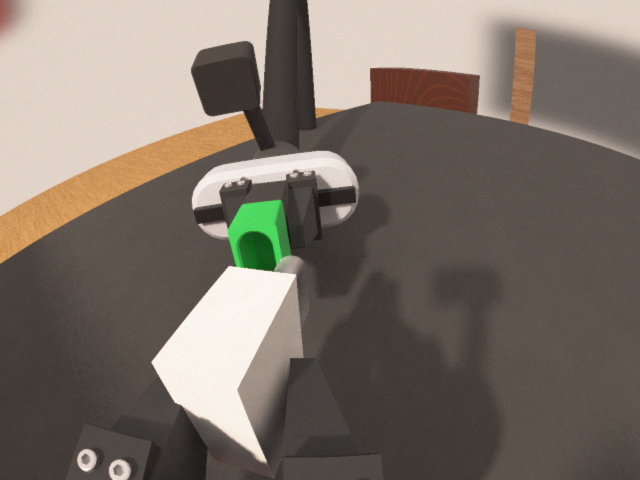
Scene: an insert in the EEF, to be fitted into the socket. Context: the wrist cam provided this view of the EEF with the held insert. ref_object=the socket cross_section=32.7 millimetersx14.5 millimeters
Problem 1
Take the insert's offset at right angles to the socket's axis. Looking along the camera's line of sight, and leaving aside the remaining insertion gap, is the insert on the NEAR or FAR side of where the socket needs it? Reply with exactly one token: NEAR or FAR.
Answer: NEAR
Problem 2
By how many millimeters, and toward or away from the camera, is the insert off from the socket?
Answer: 4.9 mm toward the camera.
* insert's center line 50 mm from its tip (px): x=242, y=394
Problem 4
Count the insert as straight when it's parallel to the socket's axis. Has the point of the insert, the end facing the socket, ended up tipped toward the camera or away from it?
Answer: Toward the camera
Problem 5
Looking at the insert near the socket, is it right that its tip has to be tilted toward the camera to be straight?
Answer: No
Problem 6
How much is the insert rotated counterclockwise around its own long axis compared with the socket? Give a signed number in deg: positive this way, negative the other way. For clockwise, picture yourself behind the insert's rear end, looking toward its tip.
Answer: -4
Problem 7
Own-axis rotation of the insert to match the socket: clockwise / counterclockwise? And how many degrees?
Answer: counterclockwise, 4°
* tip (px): x=295, y=286
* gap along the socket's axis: 16.0 mm
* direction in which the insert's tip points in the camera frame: [0.22, -0.46, 0.86]
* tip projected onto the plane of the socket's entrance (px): x=297, y=264
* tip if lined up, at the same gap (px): x=253, y=289
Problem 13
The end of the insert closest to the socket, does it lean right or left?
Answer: It leans right.
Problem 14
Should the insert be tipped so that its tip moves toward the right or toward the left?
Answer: Its tip should move toward the left.
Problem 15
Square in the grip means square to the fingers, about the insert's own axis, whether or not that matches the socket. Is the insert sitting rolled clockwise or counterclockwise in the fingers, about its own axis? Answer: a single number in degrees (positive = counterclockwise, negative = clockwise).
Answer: 2
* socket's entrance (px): x=259, y=267
